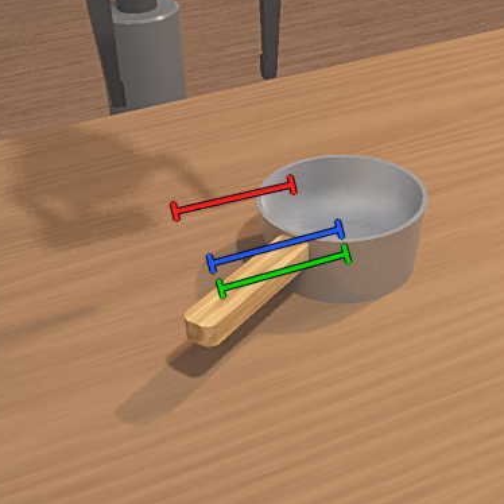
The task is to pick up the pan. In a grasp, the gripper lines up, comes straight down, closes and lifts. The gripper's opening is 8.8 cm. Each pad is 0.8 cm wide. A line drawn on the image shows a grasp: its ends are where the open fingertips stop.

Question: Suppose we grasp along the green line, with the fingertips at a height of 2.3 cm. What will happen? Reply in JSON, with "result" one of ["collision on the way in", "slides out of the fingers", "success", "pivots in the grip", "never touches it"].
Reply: {"result": "pivots in the grip"}
